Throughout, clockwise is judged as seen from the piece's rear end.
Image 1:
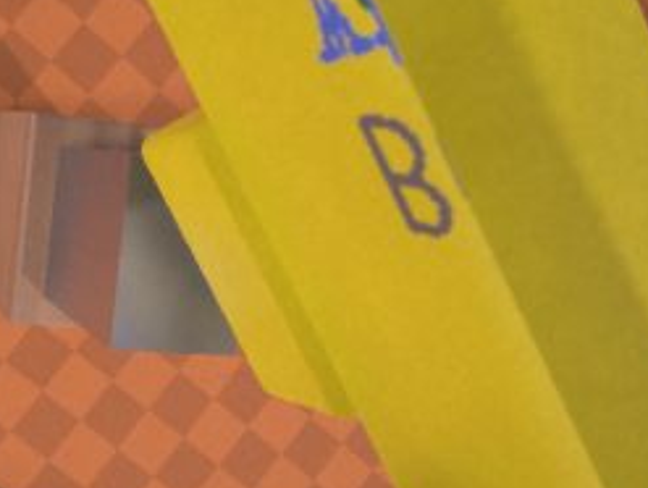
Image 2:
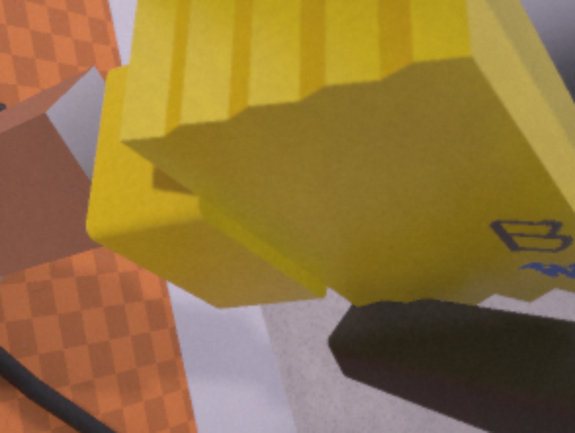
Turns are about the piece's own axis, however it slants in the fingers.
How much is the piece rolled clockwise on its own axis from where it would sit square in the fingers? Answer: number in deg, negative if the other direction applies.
-29
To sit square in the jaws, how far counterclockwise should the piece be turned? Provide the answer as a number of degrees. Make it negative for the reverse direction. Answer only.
-29
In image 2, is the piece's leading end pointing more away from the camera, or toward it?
away
